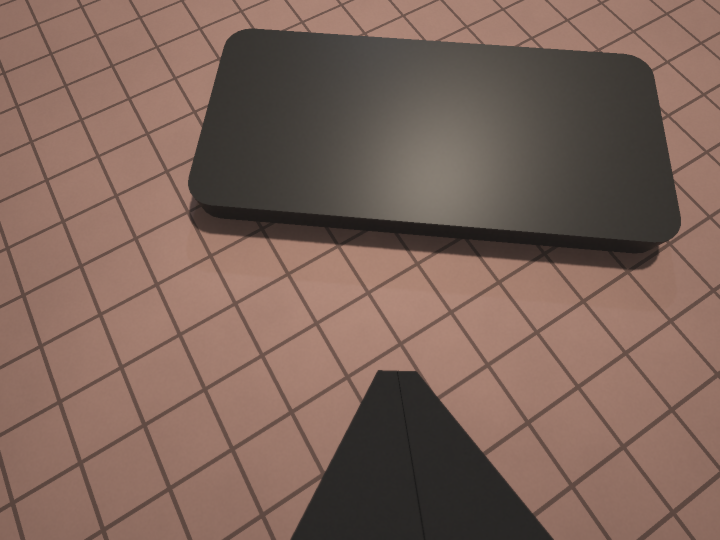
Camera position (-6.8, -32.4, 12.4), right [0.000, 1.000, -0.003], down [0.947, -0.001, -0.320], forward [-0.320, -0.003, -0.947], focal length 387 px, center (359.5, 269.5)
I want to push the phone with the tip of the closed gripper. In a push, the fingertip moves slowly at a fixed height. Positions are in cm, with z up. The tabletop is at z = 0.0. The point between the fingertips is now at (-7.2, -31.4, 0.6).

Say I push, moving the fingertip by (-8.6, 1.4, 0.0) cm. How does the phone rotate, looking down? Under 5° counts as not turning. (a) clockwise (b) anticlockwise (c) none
c

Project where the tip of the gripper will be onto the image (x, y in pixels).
(428, 139)

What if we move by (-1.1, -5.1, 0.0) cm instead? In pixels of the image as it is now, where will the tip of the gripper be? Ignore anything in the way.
(225, 349)

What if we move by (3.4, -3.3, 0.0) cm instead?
(274, 521)

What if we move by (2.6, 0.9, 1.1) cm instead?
(438, 494)
